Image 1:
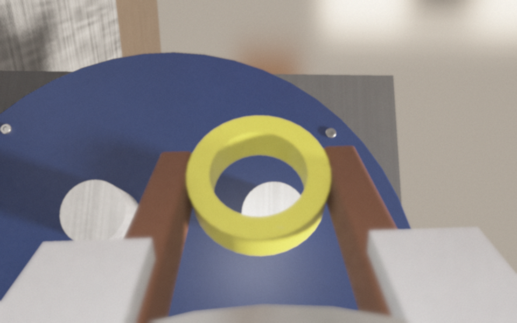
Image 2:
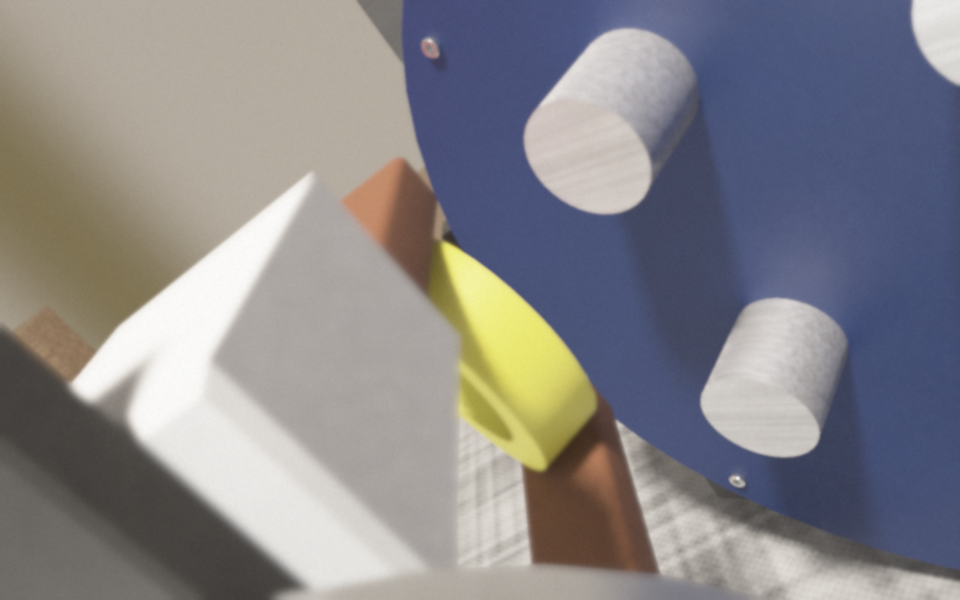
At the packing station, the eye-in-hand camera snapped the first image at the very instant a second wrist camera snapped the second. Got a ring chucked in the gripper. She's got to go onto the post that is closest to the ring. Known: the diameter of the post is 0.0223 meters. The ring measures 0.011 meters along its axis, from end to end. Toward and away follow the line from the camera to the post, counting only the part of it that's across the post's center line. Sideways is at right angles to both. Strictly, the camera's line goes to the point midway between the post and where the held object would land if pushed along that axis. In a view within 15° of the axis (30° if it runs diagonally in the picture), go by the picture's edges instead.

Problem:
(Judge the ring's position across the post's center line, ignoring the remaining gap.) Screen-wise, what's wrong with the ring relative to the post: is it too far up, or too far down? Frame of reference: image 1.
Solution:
It's too far up on the screen.
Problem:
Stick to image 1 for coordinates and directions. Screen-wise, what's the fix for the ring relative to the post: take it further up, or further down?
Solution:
Take it further down on the screen.
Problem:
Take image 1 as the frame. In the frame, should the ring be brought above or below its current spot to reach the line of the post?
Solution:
Below
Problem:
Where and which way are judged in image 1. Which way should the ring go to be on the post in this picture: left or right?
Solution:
right
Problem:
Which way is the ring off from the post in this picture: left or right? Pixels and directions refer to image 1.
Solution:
left
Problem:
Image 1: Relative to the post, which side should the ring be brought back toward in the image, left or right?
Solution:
Right
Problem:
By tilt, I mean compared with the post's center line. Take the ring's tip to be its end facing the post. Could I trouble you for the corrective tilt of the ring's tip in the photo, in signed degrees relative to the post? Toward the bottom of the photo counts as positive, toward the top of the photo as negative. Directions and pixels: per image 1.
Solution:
-19.7°
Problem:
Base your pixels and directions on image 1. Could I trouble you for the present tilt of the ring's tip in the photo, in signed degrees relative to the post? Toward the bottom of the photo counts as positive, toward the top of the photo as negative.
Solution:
+19.7°
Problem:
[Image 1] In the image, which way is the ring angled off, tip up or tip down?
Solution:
Tip down
